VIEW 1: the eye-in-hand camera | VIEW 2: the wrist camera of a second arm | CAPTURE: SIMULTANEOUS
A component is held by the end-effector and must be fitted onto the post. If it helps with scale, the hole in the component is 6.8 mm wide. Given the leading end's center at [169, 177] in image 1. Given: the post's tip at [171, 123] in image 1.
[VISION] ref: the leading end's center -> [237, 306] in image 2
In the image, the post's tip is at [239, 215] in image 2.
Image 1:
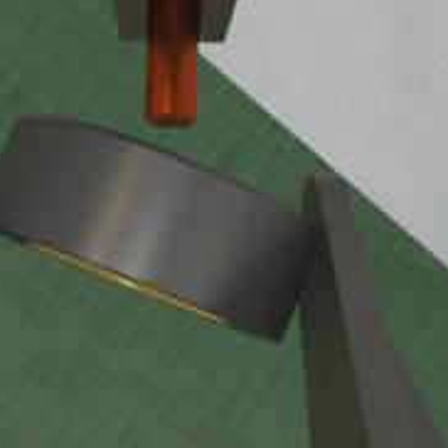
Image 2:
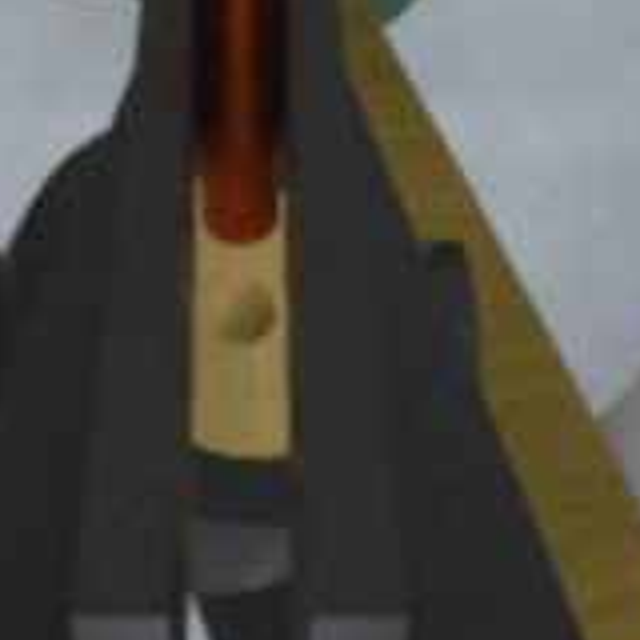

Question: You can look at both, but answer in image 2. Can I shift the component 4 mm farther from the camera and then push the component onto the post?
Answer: Not yet. Swing the component's tail end 21 deg right and 3 deg closer to the camera, pivoting on its leading end. Then make that move, and push it straight on.
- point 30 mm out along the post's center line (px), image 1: [168, 373]
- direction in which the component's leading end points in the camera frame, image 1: [0.37, -0.92, 0.12]
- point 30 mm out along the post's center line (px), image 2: [239, 393]
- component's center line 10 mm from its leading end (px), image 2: [195, 357]
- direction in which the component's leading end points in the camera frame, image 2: [0.36, -0.60, -0.72]
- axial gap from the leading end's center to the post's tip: 8 mm
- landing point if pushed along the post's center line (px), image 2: [237, 257]
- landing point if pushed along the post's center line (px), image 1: [170, 115]

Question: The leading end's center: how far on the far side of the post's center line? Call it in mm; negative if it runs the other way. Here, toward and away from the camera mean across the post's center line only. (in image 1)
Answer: -4

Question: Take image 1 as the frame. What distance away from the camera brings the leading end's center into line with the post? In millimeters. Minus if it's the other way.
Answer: 4
